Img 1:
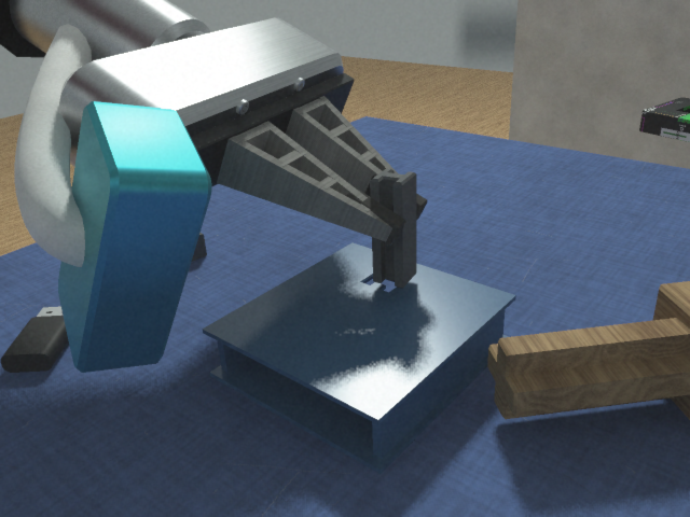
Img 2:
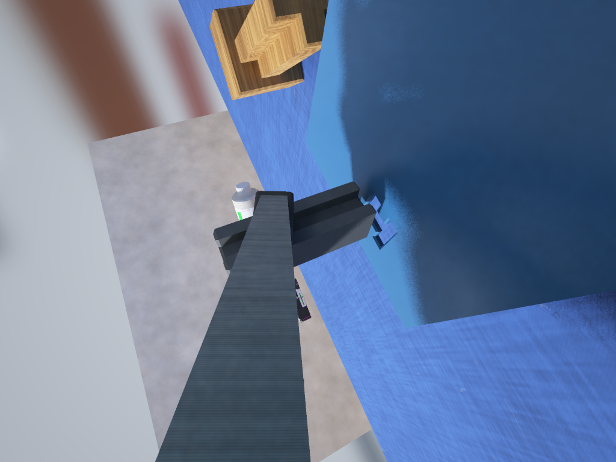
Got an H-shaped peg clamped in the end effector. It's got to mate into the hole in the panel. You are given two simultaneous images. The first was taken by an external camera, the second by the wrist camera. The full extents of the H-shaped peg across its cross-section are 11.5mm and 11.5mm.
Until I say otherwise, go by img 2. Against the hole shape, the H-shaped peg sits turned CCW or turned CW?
CCW
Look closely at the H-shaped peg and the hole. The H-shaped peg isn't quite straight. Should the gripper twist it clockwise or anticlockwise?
clockwise
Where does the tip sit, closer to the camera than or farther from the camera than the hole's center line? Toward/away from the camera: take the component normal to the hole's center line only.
farther
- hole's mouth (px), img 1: (385, 279)
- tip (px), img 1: (395, 278)
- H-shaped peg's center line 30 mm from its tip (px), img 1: (393, 200)
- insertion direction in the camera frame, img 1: [0.05, 0.89, 0.45]
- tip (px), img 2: (362, 209)
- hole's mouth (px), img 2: (376, 221)
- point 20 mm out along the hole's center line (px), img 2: (310, 248)
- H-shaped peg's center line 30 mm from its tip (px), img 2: (258, 248)
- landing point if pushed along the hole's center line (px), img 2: (368, 206)
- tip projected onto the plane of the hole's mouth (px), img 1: (395, 283)
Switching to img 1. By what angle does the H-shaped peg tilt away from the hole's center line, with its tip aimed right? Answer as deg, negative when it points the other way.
0
